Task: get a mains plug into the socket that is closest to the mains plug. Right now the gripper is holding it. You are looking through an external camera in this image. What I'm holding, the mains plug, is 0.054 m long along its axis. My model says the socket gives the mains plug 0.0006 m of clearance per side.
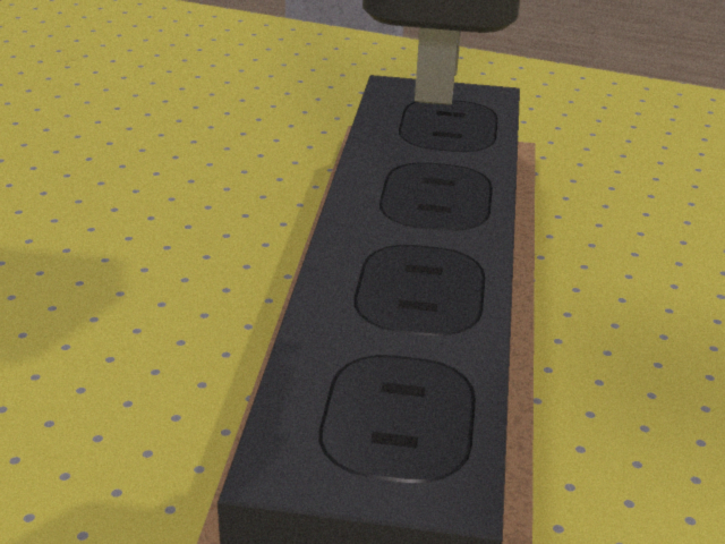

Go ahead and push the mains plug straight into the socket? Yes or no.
No. Shift the mains plug 0.5 mm toward the viewer. Then slide it straight in.
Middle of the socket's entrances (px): (420, 287)
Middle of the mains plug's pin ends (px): (436, 87)
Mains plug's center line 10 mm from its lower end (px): (440, 32)
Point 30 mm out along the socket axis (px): (431, 150)
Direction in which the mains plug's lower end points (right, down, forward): [-0.03, 0.83, 0.55]
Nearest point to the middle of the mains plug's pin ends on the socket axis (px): (436, 89)
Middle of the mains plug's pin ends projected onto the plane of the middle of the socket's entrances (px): (420, 285)
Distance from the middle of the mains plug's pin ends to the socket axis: 0.5 mm
